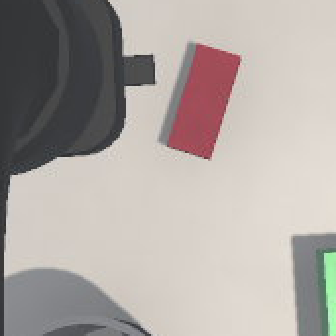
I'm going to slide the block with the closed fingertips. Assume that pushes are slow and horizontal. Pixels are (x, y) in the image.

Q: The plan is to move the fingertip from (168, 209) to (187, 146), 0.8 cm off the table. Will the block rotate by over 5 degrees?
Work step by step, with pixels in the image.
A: In the image, it goes mostly up.
The center of mass is at (204, 102).
The push's line passes through the center of mass.
Pushing up, through the center of mass, slides it with almost no turn.
Answer: No.
